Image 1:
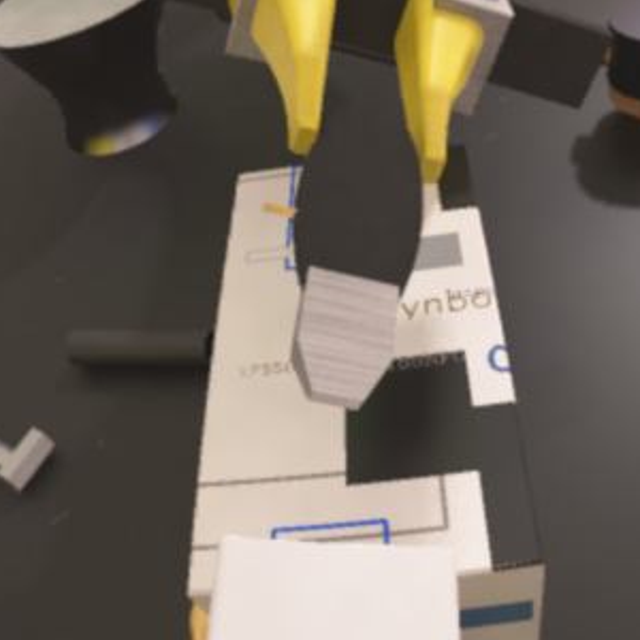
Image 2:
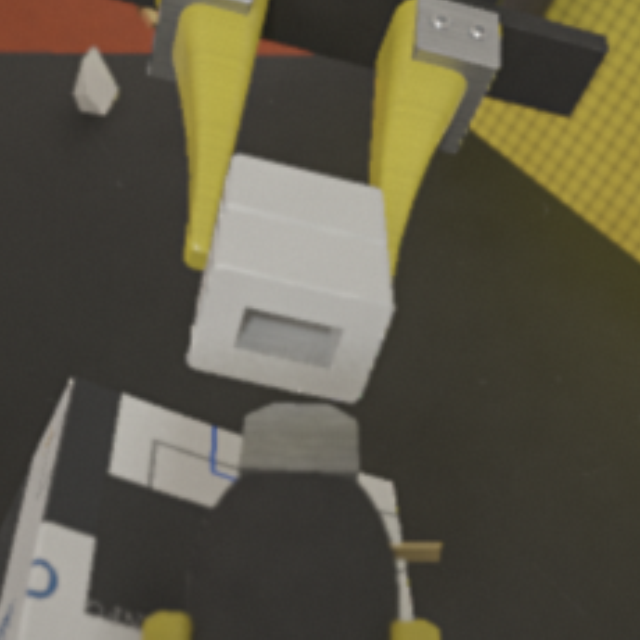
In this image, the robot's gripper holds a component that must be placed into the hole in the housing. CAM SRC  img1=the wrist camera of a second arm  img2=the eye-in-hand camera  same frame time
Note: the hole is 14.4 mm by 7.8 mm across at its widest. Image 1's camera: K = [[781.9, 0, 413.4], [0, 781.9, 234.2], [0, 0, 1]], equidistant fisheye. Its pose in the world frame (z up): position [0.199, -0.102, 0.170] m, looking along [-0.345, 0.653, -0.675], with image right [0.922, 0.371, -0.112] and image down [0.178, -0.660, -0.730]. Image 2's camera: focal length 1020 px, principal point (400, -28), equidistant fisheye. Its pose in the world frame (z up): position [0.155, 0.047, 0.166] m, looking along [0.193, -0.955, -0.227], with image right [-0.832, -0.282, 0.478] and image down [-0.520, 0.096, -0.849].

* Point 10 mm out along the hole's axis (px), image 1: (339, 503)
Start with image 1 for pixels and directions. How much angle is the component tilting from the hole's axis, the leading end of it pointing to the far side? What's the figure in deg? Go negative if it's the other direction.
12
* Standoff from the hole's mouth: 22.2 mm
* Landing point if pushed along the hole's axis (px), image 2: (305, 311)
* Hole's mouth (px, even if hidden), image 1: (336, 575)
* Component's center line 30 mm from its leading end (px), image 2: (294, 563)
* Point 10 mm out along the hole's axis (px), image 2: (286, 382)
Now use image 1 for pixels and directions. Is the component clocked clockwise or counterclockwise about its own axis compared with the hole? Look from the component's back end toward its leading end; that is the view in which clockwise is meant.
Counterclockwise
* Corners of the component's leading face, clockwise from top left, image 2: (274, 403), (330, 405), (329, 427), (274, 425)
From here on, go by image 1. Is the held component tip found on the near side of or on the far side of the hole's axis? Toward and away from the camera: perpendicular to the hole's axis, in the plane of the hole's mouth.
Near side
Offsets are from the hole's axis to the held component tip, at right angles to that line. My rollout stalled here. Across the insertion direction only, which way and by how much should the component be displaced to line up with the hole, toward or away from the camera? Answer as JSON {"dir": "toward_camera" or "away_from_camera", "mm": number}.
{"dir": "away_from_camera", "mm": 5.4}
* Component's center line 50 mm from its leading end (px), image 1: (371, 121)
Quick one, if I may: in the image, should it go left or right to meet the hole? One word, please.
right
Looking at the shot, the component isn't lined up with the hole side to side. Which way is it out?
Left
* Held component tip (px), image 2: (302, 415)
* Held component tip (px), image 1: (335, 400)
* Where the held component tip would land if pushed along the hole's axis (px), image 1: (326, 557)
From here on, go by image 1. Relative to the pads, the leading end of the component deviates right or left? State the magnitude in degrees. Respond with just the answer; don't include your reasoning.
Left, 1 degree
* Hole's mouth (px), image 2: (288, 338)
